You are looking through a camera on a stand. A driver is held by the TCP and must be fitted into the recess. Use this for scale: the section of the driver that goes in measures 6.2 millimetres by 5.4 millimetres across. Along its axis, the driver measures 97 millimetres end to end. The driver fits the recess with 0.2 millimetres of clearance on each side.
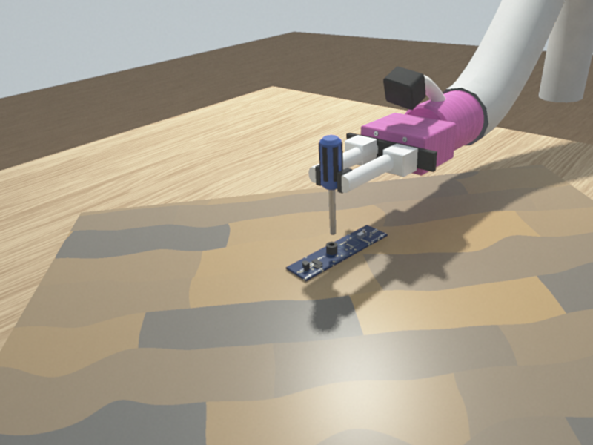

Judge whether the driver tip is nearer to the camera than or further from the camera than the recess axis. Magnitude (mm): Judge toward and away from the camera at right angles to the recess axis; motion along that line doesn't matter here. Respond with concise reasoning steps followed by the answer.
Tip at (333,233), recess at (331,244)
Gap along the axis ≈ 13.2 mm
Pushed straight in, it lands at (333,245)
Its miss has a component of 1.0 px nearer to the camera
Scale that way ≈ 0.55 px/mm
Offset = 1.0 / 0.55 = 1.8 mm
=> Nearer, 1.8 mm

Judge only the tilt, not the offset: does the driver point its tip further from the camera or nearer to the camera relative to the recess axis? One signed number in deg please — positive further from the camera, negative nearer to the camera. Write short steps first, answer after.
If it were straight, the driver would be seen about 59° from end-on
It's seen about 57° from end-on
Its back end leans 59 - 57 = 2° nearer to the camera, so its tip points further from the camera
=> +2

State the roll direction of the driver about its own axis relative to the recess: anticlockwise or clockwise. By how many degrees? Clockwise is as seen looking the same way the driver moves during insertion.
Hard to tell from this view: somewhere between 28 deg clockwise and 41 deg anticlockwise. A closer look or another angle would help.
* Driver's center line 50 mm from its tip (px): (331,187)
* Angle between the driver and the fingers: 93 deg
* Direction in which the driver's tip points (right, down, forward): [0.07, 0.85, 0.53]
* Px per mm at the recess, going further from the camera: 0.5
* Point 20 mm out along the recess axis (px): (331,226)
